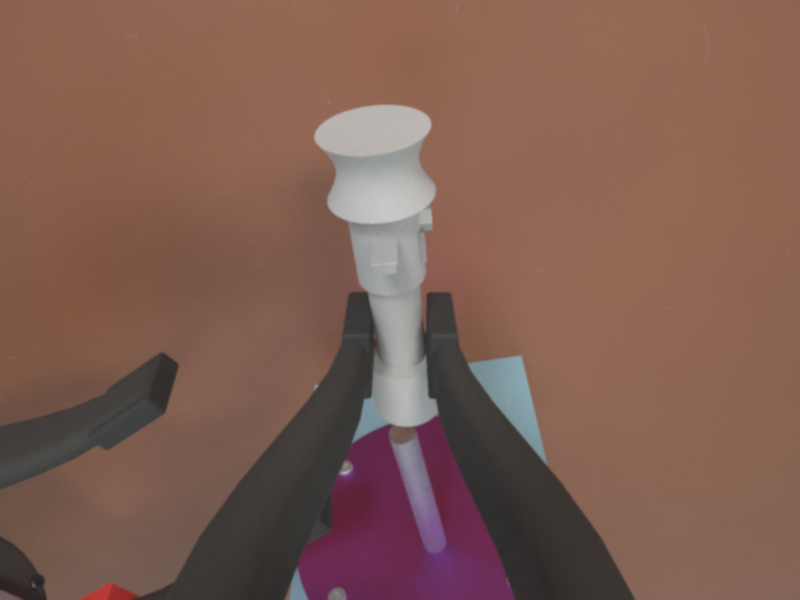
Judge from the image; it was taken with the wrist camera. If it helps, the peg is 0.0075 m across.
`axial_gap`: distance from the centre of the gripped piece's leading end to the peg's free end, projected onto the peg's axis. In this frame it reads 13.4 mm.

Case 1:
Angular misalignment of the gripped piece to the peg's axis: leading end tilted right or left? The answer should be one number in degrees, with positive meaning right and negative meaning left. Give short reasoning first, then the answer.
Leading end at [408, 400]
50 mm back along its center line: [387, 239]
If it were straight, that would be at [365, 242]
The difference has a component of 21.5 px right
At about 4.87 px/mm, that's 21.5 / 4.87 = 4.4 mm
Its tail end leans asin(4.4 / 50) = 5° that way, so its leading end points left
Final answer: -5
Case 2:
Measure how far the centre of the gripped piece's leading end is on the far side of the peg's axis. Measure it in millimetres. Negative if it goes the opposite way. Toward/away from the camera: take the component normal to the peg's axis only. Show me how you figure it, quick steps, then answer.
Leading end at [408, 400], peg at [402, 433]
Gap along the axis ≈ 13.4 mm
Pushed straight on, it lands at [417, 432]
Its miss has a component of 3.8 px towards the camera
Scale that way ≈ 2.94 px/mm
Offset = 3.8 / 2.94 = 1.3 mm
Final answer: -1.3
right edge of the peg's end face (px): [415, 429]
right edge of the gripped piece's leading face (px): [441, 392]
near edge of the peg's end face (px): [405, 443]
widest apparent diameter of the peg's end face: 27 px
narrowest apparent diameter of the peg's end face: 22 px
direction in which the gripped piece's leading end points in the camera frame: [0.10, 0.76, 0.64]
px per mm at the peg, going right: 3.7
